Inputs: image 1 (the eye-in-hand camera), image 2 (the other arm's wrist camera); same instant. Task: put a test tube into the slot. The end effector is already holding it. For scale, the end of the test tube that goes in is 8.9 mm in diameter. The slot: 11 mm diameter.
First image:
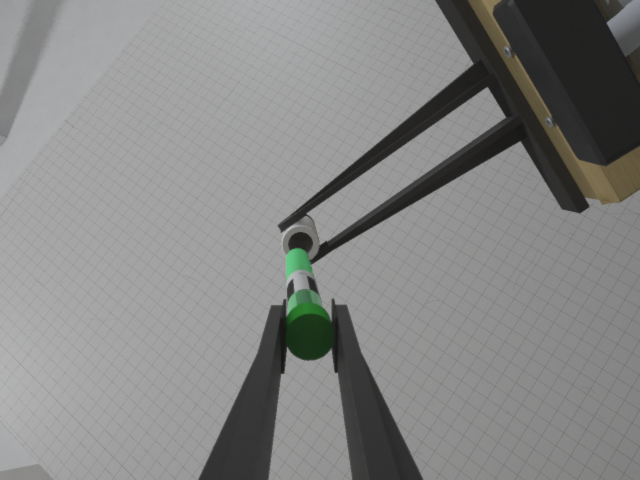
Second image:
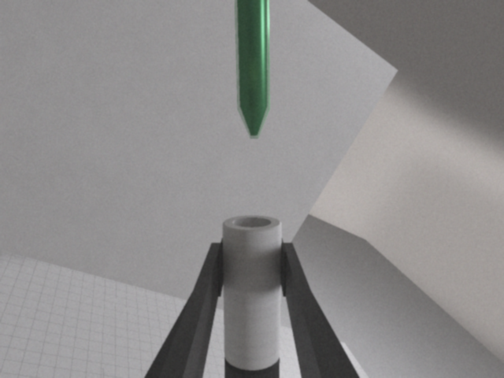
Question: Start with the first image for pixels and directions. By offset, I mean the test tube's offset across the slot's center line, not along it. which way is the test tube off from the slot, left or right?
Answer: left
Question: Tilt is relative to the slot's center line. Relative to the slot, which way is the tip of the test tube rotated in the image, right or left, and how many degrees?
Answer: Left, 1.8 degrees
